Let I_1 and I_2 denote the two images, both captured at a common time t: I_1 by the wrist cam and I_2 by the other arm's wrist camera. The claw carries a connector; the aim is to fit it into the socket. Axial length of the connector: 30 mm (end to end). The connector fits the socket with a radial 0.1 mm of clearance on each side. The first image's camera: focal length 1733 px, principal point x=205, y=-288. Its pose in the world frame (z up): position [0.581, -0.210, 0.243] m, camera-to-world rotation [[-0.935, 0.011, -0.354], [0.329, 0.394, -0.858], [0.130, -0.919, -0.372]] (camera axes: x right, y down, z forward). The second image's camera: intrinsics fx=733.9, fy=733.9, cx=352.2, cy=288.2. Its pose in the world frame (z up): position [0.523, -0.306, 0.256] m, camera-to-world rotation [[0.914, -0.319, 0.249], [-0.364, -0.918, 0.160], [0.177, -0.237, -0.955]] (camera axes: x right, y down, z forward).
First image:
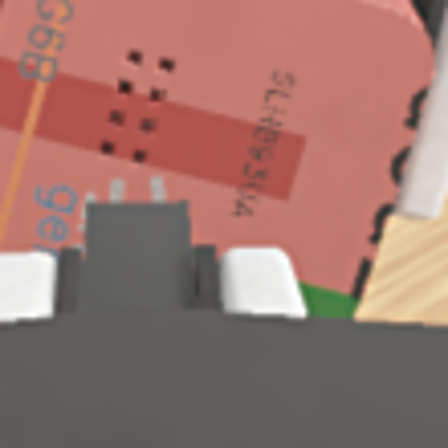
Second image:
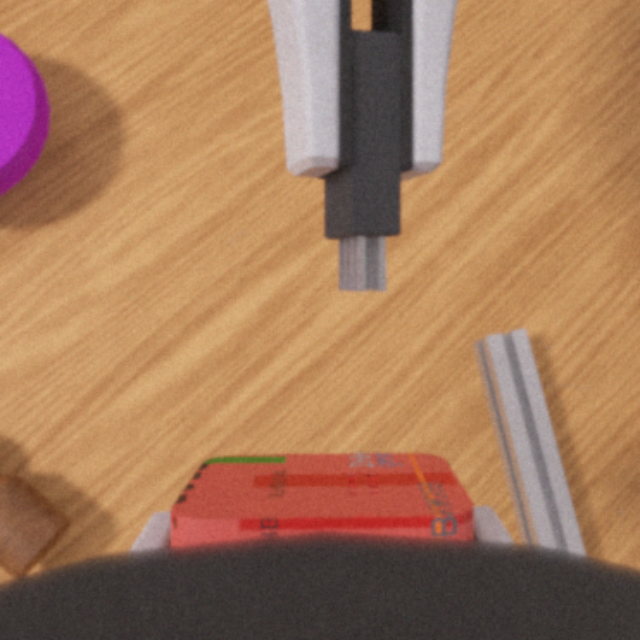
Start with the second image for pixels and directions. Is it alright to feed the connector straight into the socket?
Not yet. Twist the connector 16° clockwise, as seen from its back end. Then guide it straight in.
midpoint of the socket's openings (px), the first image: x=136, y=107
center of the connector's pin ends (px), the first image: x=137, y=241
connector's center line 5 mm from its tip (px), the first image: x=138, y=277
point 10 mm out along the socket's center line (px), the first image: x=136, y=158
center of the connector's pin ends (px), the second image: x=361, y=290
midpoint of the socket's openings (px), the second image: x=362, y=483
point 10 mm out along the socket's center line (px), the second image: x=361, y=401
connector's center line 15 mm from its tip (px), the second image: x=360, y=167
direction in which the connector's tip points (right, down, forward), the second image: [0.00, 1.00, 0.02]
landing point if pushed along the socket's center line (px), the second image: x=362, y=482
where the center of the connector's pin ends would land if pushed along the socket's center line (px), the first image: x=136, y=108
